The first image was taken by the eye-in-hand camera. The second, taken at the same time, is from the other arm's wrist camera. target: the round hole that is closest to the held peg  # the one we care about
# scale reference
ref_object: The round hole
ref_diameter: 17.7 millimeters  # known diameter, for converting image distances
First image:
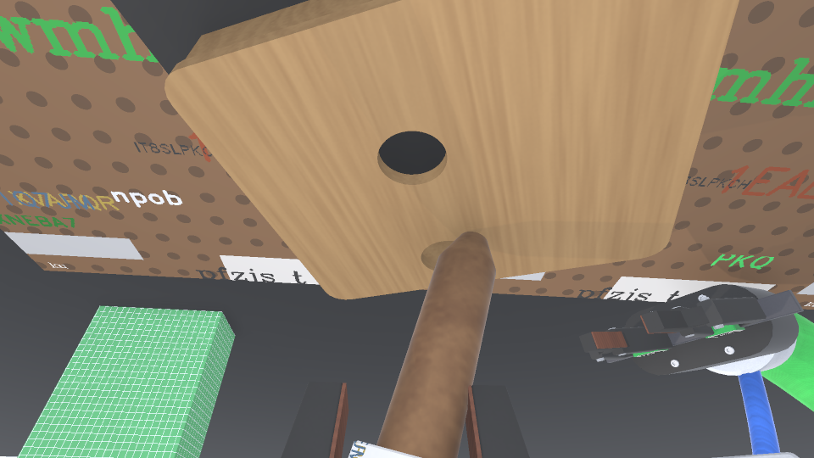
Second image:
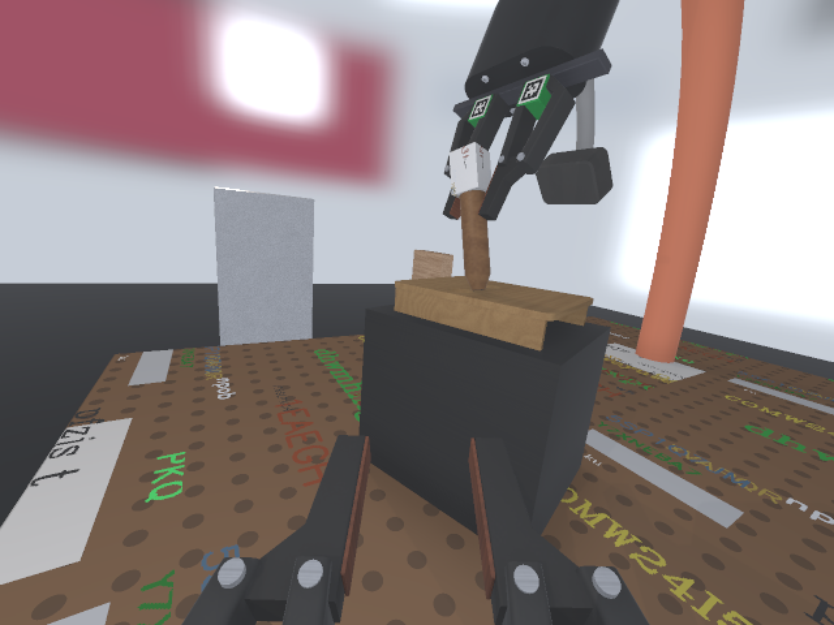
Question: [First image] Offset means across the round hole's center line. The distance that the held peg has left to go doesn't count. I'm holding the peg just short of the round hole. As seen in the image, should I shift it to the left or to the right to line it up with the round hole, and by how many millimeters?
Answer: To the left, 8 mm
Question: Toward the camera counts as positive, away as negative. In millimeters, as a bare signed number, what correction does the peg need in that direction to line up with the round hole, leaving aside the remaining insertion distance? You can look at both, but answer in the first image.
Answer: -9
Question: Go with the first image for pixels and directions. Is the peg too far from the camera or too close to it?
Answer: Too close to the camera, by 9 mm.
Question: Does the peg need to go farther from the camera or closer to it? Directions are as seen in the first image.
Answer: Farther from the camera, by 9 mm.
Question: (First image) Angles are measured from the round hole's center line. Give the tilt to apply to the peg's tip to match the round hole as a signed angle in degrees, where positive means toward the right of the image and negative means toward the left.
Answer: -16°
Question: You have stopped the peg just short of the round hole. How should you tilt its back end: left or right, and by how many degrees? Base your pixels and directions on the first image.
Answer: Right, 16°
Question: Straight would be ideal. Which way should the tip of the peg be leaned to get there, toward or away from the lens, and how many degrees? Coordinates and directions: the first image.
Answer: Toward the lens, 4°
